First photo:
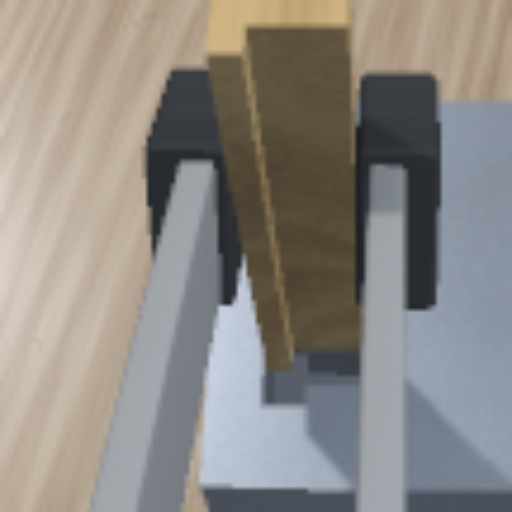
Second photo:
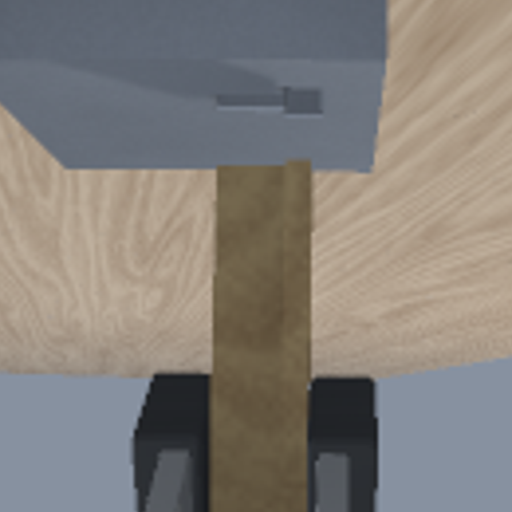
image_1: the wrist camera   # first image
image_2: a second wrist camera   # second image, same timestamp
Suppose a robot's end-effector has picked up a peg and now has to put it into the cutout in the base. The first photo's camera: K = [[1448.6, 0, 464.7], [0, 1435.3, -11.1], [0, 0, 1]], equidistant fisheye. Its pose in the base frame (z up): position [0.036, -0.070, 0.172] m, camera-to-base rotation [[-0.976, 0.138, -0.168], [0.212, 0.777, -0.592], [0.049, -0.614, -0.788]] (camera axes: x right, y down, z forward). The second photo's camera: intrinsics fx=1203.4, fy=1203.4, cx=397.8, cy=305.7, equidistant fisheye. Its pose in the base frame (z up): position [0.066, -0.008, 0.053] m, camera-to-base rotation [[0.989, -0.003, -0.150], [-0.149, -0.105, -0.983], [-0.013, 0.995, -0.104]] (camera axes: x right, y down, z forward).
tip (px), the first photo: (316, 328)
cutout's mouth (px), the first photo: (318, 356)
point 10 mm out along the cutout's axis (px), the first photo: (314, 321)
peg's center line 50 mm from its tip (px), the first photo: (288, 80)
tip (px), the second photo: (265, 170)
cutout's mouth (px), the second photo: (268, 103)
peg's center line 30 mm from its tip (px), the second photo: (260, 436)
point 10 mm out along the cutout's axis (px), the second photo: (265, 188)
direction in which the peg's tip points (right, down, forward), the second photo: [0.01, -0.99, 0.10]
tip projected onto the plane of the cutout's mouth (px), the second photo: (267, 103)
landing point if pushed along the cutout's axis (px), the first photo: (319, 356)
